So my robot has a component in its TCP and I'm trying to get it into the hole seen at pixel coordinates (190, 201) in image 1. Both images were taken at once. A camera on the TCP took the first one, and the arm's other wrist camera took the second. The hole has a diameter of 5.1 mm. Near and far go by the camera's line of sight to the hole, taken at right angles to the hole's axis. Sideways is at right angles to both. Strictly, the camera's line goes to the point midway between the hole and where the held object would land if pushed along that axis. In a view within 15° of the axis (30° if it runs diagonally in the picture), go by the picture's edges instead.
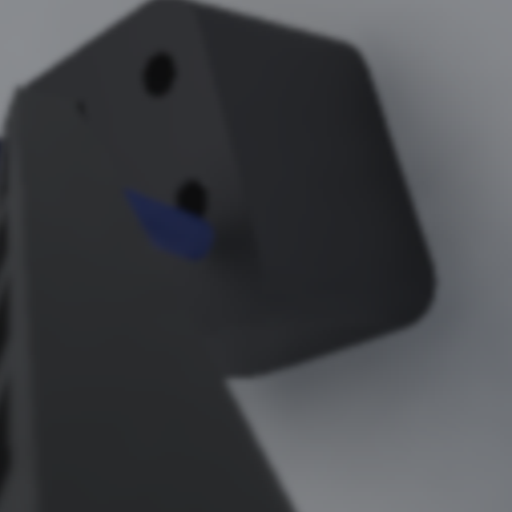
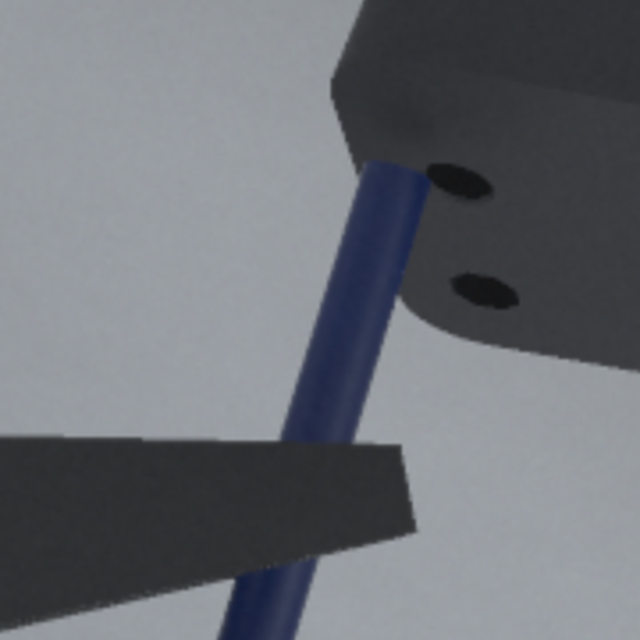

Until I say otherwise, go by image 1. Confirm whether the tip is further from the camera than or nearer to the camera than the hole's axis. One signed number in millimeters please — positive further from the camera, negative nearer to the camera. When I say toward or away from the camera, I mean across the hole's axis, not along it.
-4.8

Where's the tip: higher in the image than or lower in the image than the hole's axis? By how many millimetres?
4.4 mm lower

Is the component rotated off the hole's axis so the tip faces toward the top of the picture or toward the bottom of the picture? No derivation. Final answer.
down

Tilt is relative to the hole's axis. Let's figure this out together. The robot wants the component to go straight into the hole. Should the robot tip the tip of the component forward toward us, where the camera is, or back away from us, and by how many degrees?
Back away from us, 4 degrees.

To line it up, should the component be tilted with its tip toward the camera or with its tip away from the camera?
Tilt it 4° with its tip away from the camera.
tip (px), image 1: (197, 239)
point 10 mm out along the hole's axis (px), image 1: (131, 195)
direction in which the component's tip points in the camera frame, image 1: [0.79, 0.34, 0.52]
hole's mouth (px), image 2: (457, 184)
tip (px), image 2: (397, 173)
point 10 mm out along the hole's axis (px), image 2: (418, 294)
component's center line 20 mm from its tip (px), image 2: (318, 434)
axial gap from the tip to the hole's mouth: 3.5 mm
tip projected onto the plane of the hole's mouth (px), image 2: (412, 135)
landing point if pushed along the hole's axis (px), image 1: (217, 241)

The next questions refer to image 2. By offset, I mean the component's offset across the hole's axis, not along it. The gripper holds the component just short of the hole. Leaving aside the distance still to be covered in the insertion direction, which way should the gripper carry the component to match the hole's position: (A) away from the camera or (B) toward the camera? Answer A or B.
A

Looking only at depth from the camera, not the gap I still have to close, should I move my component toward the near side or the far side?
Toward the far side.
